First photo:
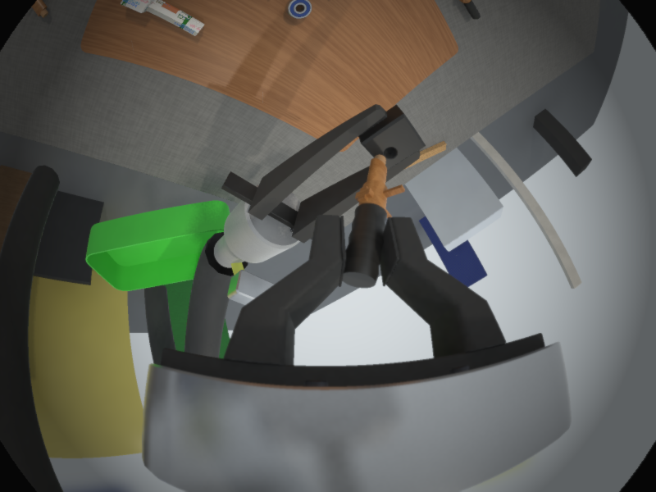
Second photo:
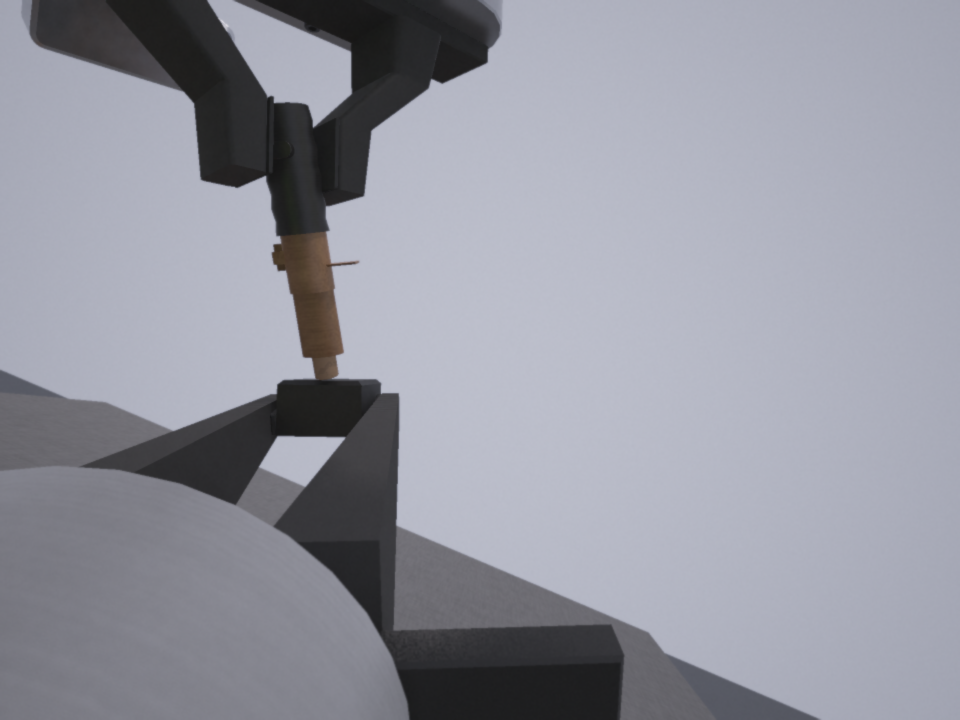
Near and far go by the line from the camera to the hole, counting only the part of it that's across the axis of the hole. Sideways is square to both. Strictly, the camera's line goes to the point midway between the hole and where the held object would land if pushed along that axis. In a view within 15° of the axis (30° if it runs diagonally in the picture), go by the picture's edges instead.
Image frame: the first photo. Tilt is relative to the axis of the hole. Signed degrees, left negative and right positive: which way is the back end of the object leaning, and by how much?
-16.9°

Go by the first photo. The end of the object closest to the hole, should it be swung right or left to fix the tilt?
It should be swung left.

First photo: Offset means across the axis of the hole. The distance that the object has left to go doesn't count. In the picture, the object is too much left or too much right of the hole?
Too much left
